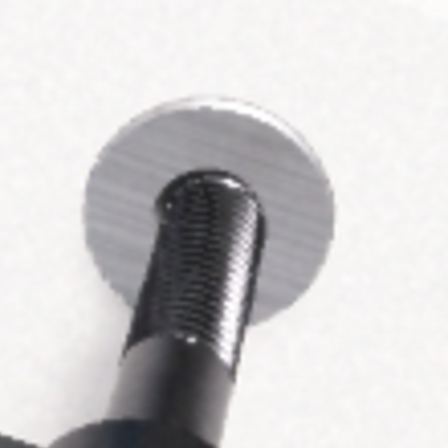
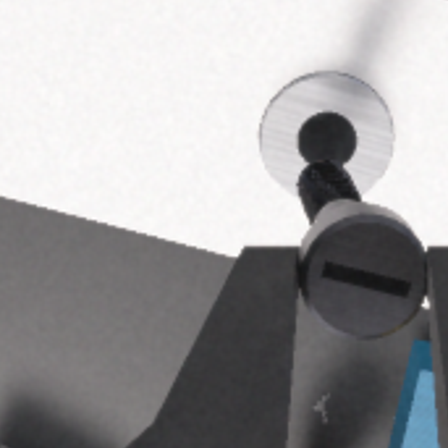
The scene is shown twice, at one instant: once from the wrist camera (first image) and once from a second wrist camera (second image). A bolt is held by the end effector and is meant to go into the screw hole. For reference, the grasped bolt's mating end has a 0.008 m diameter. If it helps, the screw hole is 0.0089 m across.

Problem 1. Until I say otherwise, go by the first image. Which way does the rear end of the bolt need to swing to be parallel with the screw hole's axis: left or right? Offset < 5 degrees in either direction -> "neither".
neither

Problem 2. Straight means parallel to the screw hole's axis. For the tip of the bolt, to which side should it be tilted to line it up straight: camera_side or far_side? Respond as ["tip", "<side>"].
["tip", "far_side"]

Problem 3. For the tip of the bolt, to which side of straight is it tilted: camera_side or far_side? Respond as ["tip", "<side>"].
["tip", "camera_side"]

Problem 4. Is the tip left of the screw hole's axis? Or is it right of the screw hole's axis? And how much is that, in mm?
1 mm right

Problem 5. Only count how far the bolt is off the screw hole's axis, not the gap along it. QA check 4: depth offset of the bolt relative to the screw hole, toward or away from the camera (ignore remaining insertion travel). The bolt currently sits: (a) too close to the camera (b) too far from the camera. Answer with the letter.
a

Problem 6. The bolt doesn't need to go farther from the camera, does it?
Yes, it does.
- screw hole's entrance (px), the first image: x=207, y=220
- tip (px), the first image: x=215, y=222
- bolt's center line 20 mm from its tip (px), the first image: x=181, y=355
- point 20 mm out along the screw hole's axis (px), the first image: x=195, y=330
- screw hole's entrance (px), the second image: x=327, y=141
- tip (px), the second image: x=323, y=184
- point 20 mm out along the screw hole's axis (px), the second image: x=332, y=181
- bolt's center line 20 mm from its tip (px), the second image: x=339, y=220
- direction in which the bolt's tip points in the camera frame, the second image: [-0.13, -0.30, 0.95]
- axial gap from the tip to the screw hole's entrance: 9 mm
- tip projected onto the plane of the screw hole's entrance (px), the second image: x=321, y=166
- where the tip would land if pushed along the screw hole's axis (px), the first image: x=220, y=176

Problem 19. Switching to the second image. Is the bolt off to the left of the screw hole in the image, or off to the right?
It's off to the left.
